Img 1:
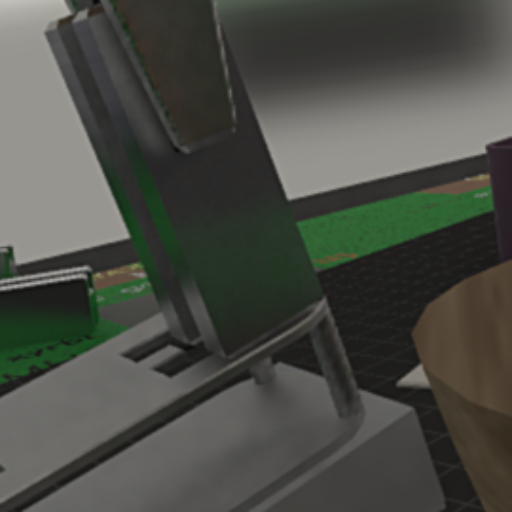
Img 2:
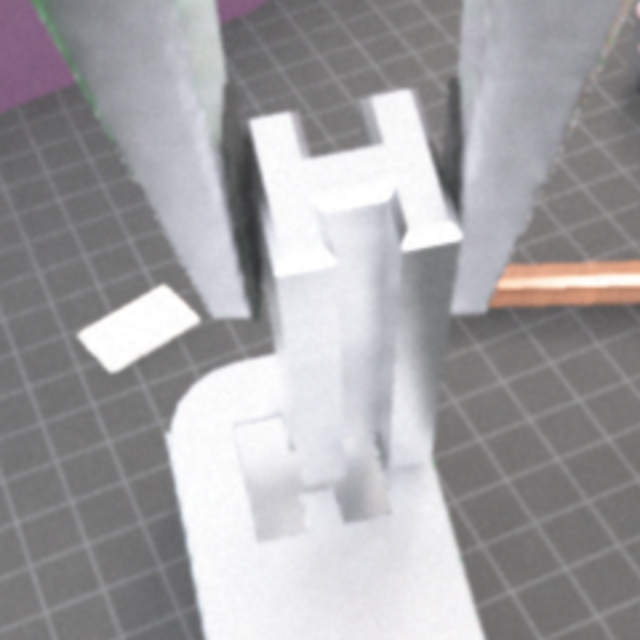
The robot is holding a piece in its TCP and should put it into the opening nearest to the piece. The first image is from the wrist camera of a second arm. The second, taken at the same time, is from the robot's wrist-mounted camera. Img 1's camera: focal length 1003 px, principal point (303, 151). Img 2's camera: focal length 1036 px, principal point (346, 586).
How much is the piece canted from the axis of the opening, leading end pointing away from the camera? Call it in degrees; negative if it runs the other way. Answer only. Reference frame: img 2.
2
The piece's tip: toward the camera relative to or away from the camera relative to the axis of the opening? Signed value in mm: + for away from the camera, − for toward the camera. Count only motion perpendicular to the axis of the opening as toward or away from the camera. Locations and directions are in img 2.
7.7
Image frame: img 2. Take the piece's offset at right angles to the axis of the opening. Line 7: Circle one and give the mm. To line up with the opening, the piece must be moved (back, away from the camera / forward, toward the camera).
Forward, toward the camera, 7.7 mm
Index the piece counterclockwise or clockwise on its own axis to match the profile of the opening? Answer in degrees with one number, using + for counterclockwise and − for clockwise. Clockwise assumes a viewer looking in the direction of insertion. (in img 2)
0
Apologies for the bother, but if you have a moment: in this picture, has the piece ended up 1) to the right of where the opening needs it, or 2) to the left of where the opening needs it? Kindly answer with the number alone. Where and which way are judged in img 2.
1
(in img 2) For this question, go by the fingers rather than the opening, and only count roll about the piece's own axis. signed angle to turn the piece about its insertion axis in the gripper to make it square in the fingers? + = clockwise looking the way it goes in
+12°
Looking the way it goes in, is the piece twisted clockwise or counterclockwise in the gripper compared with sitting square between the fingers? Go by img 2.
It's twisted counterclockwise in the gripper.
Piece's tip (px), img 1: (249, 323)
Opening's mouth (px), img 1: (197, 335)
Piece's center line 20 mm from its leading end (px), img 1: (208, 221)
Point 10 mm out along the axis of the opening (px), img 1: (179, 285)
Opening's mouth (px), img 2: (311, 465)
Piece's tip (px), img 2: (353, 419)
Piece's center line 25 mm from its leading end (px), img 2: (352, 341)
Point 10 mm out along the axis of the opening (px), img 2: (308, 437)
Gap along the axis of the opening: 0.4 mm
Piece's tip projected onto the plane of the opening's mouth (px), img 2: (353, 421)
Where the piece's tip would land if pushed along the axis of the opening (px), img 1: (250, 325)
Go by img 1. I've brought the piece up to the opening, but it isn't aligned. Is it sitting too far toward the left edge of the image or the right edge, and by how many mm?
The right edge, 9.3 mm
